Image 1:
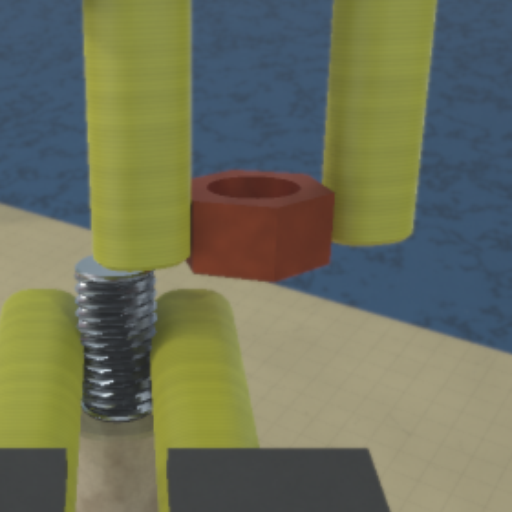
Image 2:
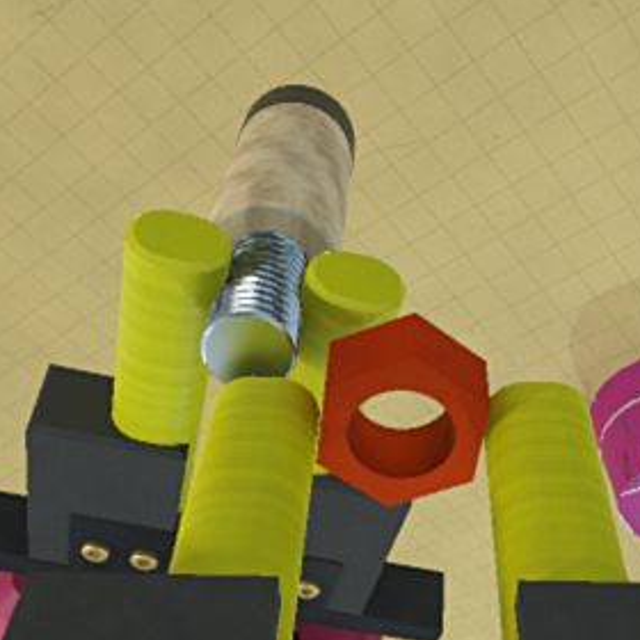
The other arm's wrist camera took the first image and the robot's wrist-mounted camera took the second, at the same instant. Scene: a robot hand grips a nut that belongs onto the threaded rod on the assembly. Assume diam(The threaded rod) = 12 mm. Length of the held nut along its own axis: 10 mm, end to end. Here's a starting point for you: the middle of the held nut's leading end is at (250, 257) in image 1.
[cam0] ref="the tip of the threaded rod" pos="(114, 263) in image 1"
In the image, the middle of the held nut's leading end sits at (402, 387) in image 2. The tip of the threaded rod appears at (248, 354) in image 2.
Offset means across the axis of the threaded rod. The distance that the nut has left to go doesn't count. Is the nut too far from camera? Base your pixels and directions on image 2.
Yes

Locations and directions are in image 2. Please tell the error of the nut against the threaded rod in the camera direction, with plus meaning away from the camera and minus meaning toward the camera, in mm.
+1.7 mm

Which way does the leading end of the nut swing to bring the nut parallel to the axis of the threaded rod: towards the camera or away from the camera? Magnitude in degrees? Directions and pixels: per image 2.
0.5° away

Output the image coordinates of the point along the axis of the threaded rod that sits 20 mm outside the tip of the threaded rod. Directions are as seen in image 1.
(110, 121)

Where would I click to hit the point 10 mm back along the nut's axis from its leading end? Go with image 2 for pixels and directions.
(401, 435)

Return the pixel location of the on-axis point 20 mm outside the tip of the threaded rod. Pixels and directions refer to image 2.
(224, 453)

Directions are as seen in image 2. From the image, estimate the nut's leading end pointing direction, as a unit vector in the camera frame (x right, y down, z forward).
[0.01, -0.62, 0.79]

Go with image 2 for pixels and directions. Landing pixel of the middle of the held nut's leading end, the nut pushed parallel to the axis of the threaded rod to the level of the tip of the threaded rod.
(402, 386)

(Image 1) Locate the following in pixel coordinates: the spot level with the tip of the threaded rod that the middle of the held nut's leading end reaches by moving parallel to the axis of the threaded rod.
(250, 258)
